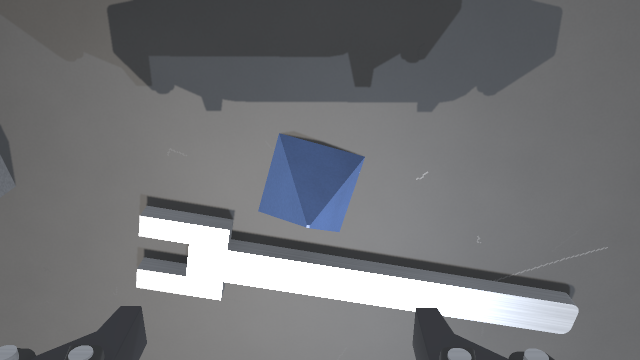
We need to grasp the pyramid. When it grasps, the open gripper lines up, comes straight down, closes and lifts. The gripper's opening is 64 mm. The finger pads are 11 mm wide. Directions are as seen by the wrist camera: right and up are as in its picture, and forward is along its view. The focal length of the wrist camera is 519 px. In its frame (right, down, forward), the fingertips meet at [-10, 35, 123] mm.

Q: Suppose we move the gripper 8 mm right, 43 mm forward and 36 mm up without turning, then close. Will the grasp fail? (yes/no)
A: yes

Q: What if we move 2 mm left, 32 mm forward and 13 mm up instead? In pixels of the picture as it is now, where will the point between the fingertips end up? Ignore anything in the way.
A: [281, 252]
